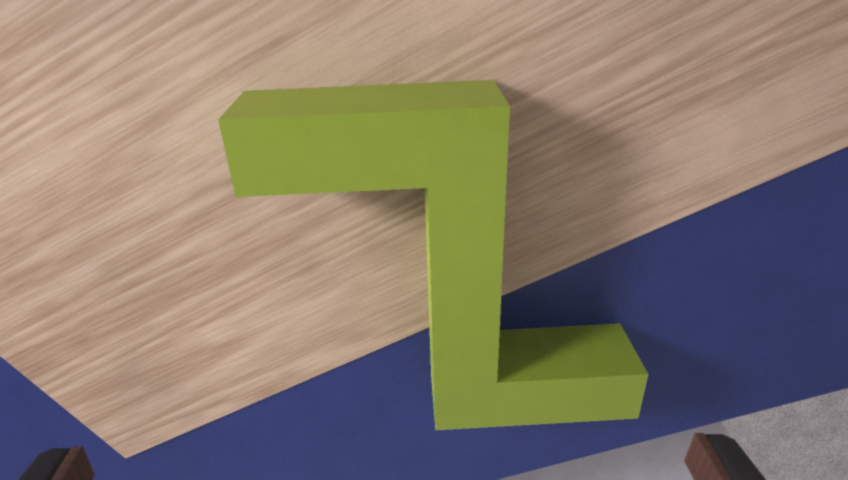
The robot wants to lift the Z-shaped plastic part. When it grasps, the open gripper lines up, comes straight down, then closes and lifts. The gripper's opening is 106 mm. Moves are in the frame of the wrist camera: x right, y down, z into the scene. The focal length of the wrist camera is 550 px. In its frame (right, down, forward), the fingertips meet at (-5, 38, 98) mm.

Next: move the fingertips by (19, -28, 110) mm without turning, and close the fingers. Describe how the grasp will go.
It's held firmly, and lifts cleanly.

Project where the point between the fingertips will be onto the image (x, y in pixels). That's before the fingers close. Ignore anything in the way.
(461, 266)
